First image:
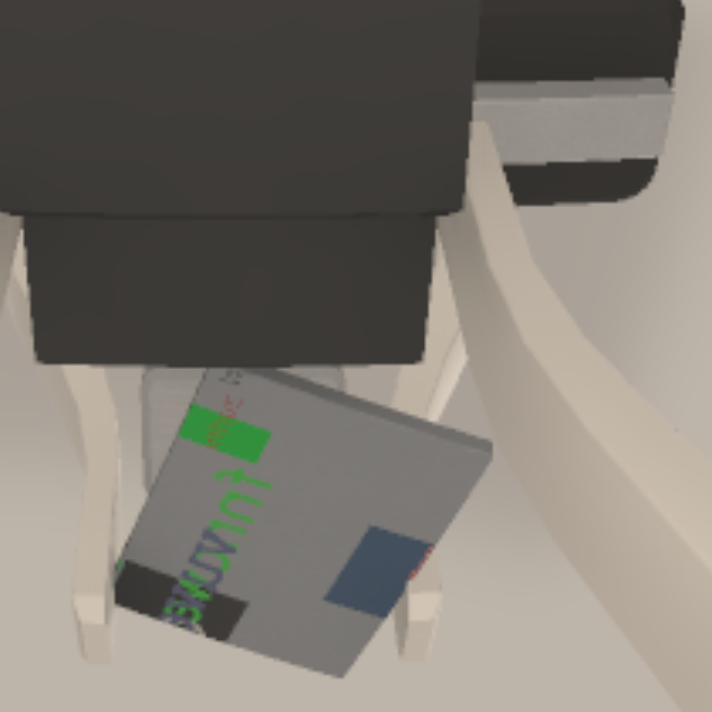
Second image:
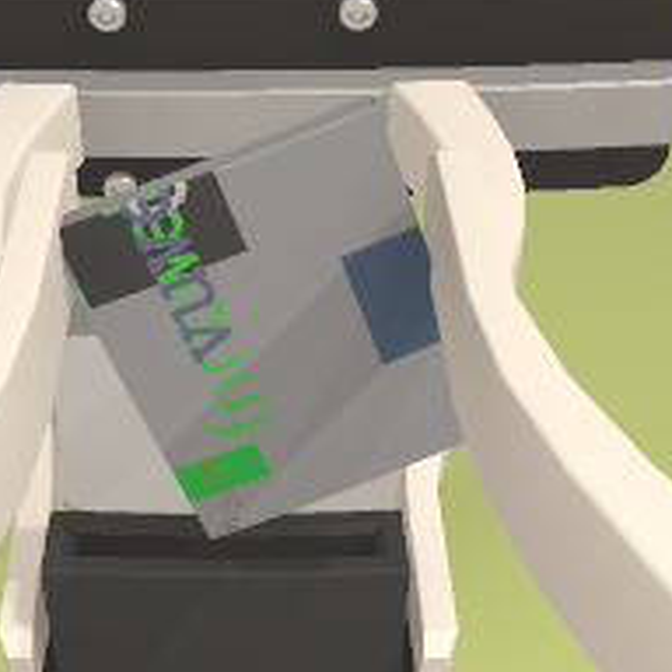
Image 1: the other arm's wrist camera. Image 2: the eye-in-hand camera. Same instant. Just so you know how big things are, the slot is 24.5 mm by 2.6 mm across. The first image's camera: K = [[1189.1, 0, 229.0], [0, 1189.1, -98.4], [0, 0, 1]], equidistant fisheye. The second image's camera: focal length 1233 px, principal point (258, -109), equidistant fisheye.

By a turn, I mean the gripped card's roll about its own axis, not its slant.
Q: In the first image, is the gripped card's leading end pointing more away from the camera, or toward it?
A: Toward
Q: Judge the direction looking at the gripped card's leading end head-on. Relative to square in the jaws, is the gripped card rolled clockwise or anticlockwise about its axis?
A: Clockwise
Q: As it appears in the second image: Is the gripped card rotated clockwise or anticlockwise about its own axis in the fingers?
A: Anticlockwise
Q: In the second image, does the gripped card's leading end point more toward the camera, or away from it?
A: Away
